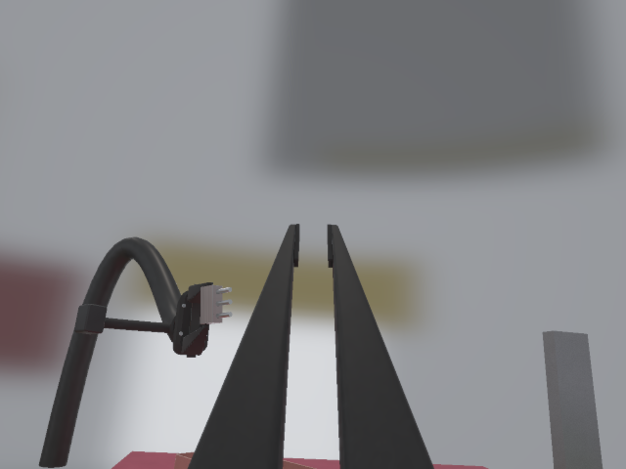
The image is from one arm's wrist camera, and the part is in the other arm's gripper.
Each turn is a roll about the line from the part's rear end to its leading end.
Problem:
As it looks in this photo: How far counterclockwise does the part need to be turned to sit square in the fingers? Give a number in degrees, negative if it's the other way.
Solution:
-6.6
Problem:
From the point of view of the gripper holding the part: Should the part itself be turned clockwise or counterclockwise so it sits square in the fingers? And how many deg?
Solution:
counterclockwise, 6.6°
